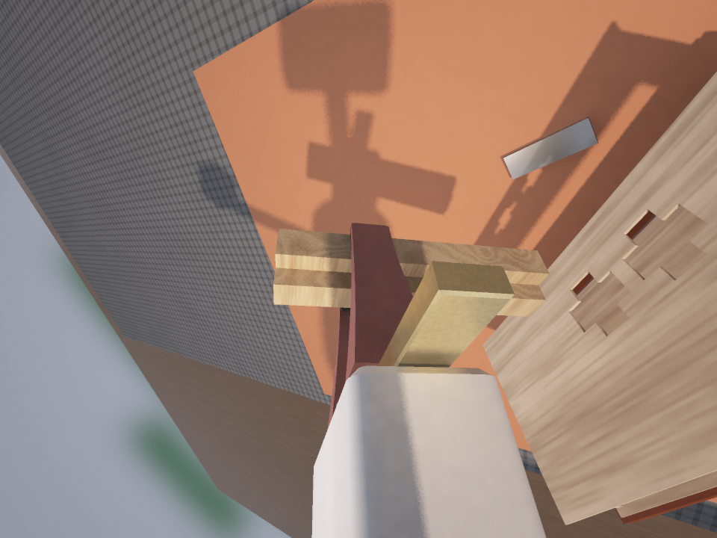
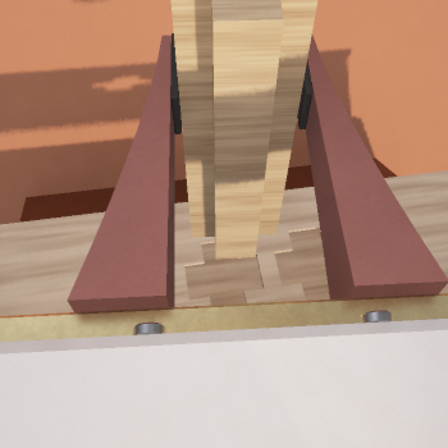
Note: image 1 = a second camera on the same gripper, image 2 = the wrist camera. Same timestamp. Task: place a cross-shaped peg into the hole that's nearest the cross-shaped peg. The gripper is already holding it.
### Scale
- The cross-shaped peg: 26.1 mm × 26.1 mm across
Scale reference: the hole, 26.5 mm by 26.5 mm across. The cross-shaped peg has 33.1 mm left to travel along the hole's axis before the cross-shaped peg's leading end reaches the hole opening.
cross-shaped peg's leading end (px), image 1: (525, 282)
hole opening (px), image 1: (596, 302)
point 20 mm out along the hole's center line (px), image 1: (559, 298)
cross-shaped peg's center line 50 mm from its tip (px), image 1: (410, 274)
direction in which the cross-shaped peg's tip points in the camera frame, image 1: [0.98, 0.07, 0.17]
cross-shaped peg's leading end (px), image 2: (233, 217)
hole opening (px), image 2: (224, 276)
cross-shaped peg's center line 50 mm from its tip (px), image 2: (236, 127)
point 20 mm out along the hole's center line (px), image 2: (230, 256)
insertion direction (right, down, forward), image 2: [-0.12, 0.60, 0.79]
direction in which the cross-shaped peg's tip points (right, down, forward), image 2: [-0.01, 0.63, 0.77]
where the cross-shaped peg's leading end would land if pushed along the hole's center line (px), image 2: (221, 255)
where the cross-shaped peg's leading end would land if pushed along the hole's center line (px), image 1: (586, 288)
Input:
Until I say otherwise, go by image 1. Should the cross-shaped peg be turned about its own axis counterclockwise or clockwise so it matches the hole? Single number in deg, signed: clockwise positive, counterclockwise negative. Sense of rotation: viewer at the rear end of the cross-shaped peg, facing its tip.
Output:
-8
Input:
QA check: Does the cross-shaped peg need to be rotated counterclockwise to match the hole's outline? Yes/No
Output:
Yes
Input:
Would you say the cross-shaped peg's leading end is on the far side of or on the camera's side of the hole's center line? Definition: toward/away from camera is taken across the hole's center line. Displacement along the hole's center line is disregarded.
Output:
far side
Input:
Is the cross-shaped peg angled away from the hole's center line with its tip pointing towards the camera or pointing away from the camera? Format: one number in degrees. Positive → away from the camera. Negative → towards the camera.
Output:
-6
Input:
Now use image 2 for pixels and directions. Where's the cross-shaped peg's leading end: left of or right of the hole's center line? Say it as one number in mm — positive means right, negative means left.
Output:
-3.0
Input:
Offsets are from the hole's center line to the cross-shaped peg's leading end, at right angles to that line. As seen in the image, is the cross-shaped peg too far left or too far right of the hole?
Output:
Too far left
